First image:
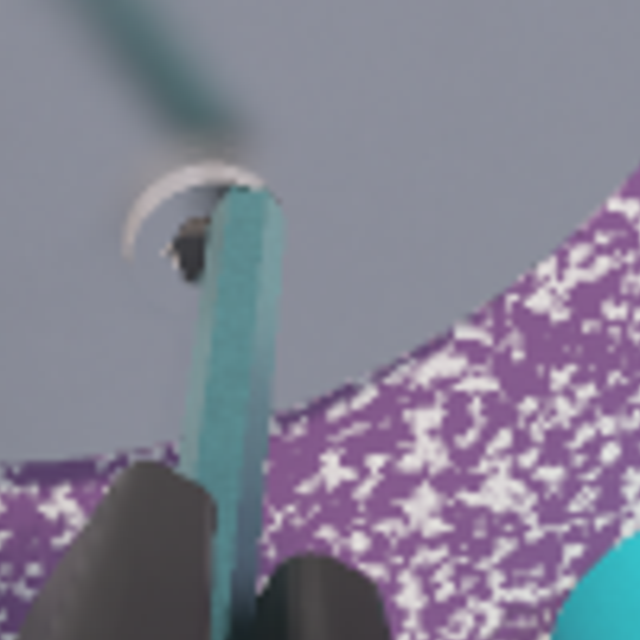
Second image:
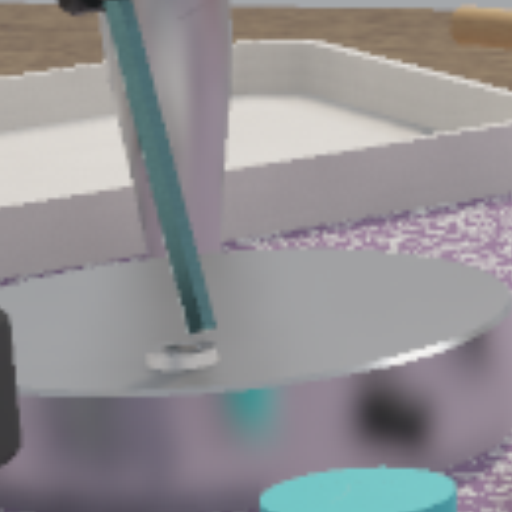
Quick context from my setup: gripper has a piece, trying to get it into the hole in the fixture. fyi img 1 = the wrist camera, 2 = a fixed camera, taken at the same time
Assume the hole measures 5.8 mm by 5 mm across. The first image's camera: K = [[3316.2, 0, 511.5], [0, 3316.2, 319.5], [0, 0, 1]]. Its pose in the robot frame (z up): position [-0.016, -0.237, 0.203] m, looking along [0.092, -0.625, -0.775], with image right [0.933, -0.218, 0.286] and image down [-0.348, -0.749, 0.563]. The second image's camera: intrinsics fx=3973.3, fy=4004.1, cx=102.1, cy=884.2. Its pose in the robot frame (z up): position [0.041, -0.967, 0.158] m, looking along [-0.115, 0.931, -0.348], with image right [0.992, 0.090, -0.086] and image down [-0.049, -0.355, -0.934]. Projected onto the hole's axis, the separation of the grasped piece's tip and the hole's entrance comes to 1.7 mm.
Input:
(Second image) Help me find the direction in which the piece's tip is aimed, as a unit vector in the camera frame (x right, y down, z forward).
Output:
[0.26, 0.96, 0.07]

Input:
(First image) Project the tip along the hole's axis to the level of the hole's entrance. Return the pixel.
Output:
(242, 202)

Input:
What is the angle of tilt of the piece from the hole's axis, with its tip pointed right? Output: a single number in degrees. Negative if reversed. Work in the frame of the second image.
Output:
10

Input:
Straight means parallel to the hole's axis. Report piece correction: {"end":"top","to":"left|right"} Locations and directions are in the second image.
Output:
{"end":"top","to":"right"}

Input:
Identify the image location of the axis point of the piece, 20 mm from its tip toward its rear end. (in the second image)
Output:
(169, 203)

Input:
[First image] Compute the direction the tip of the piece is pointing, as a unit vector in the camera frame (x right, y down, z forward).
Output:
[-0.03, -0.41, 0.91]

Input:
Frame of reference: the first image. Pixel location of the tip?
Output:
(248, 216)

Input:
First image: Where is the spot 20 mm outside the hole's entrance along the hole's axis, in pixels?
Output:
(278, 424)

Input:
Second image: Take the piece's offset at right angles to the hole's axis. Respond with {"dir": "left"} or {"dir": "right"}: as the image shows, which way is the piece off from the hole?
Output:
{"dir": "right"}

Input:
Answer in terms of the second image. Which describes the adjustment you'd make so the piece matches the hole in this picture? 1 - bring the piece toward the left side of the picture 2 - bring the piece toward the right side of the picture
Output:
1

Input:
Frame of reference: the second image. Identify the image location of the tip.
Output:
(202, 331)

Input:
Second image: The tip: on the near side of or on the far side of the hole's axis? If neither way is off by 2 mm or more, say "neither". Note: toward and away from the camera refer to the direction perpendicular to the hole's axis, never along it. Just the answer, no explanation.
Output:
far side

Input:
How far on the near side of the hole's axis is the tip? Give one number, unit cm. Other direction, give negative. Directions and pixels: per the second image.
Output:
-0.2

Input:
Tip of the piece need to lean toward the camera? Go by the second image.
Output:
No

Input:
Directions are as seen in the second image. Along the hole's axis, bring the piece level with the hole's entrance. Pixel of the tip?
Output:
(203, 342)

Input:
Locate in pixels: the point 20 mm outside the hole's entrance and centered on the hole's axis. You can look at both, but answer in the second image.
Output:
(171, 217)

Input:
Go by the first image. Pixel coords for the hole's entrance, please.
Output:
(209, 250)

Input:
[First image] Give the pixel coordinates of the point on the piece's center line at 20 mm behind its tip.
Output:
(235, 342)

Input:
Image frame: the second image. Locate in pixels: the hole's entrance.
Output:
(181, 347)
